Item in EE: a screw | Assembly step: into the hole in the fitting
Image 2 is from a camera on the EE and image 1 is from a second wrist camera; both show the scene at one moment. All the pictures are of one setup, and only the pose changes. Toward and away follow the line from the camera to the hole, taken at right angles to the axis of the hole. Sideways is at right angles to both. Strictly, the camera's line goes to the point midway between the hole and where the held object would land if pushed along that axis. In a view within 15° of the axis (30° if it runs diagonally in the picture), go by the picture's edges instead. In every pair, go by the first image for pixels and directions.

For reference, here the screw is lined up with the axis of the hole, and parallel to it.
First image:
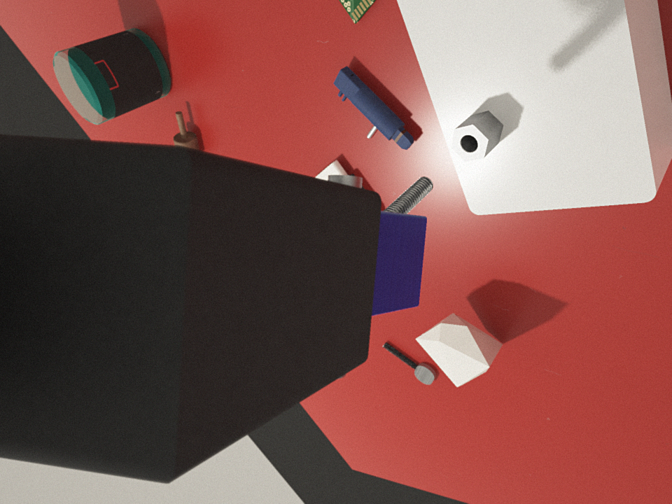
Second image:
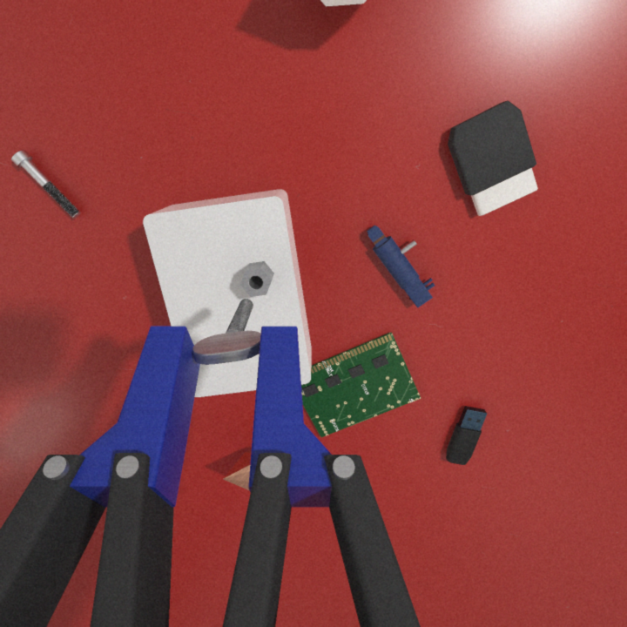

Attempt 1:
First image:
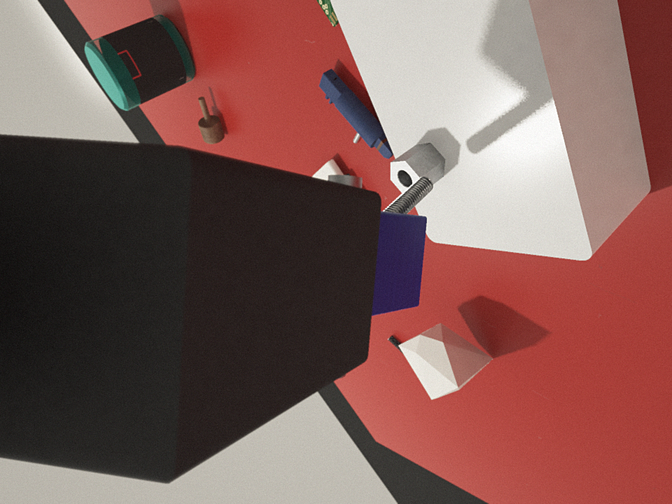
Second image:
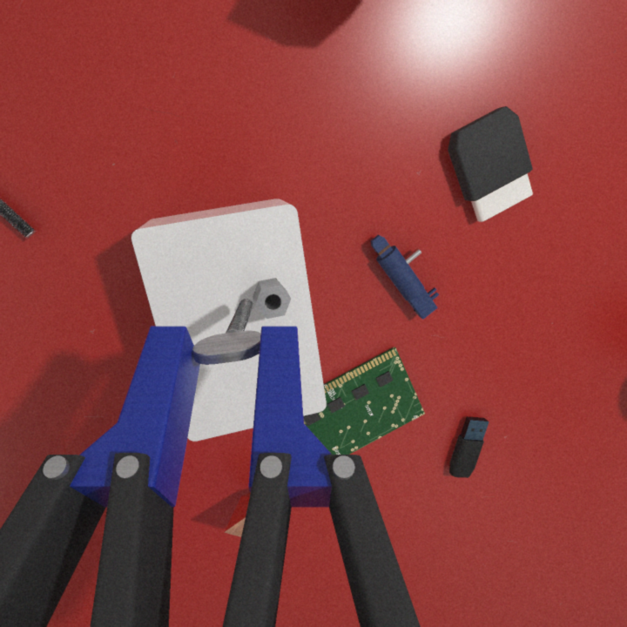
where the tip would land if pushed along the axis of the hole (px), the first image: (428,181)
